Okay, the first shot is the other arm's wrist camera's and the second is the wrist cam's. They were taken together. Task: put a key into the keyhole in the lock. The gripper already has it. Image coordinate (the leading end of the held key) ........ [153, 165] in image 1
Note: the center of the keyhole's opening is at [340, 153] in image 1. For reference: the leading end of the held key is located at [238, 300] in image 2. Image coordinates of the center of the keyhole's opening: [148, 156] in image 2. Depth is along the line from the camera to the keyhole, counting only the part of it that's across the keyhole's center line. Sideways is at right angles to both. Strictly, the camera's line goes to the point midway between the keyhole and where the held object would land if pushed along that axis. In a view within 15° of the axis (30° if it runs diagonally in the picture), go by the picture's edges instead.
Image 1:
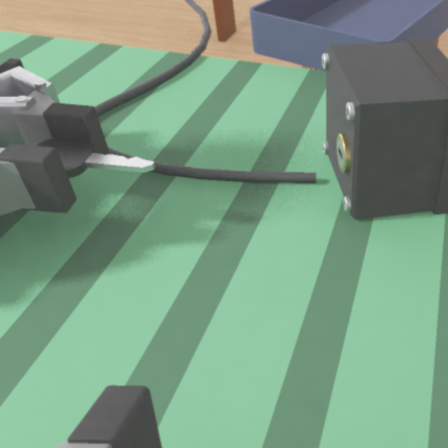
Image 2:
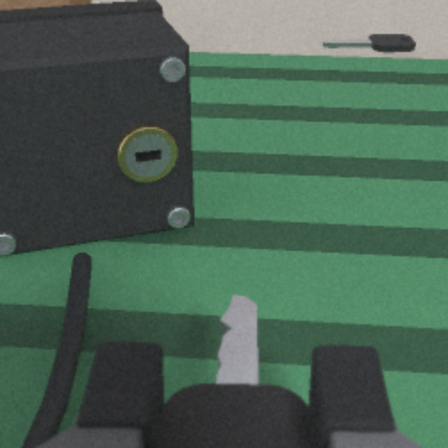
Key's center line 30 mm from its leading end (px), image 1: [79, 159]
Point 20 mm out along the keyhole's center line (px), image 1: [295, 157]
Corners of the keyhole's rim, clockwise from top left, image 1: [338, 146], [342, 154], [342, 160], [338, 152]
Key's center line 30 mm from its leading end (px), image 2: [236, 410]
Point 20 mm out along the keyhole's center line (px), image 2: [163, 186]
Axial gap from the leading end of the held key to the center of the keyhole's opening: 7.8 cm
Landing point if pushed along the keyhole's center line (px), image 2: [155, 146]
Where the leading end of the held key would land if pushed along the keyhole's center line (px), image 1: [341, 150]
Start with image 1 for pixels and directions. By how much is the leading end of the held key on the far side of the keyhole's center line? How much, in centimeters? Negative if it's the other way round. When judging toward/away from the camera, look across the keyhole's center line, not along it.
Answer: -0.3
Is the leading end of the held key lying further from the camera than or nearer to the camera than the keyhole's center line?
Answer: Nearer
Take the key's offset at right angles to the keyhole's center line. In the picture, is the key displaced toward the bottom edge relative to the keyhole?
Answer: No
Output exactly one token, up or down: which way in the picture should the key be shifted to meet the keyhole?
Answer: down
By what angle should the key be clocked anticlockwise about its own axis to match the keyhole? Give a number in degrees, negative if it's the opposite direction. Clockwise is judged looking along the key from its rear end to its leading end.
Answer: 1
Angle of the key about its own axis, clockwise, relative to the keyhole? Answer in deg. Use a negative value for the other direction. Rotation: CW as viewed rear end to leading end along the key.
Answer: 1
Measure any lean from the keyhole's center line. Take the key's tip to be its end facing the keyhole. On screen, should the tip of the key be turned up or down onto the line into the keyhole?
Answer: up
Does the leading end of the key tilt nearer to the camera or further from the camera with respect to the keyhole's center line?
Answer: Nearer
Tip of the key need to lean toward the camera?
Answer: No
